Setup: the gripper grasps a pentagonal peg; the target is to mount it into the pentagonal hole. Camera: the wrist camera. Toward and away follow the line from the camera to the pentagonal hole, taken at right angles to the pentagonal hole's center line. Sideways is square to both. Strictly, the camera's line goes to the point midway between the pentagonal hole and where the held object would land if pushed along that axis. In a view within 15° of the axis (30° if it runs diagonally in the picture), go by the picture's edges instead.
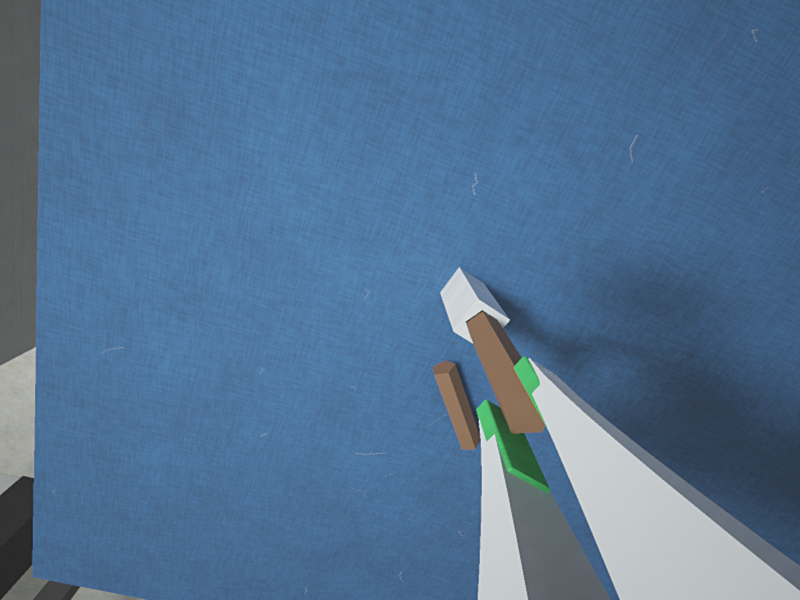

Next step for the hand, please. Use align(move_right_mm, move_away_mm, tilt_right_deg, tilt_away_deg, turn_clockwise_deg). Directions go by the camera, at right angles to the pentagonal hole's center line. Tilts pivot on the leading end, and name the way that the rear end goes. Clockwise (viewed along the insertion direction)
align(0.1, 0.0, 0, 0, 0)

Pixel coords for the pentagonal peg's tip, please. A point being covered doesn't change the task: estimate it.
(482, 327)

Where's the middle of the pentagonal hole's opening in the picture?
(481, 325)

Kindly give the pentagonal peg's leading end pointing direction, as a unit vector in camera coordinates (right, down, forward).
[-0.01, -0.35, 0.93]

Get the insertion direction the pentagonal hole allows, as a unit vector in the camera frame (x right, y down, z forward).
[-0.01, -0.36, 0.93]

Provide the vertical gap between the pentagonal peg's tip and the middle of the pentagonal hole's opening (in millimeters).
1.6 mm

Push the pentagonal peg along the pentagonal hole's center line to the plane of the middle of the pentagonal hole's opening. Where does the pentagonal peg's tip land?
(481, 325)

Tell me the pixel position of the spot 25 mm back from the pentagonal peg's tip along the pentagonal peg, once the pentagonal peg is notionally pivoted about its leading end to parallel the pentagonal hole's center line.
(494, 351)
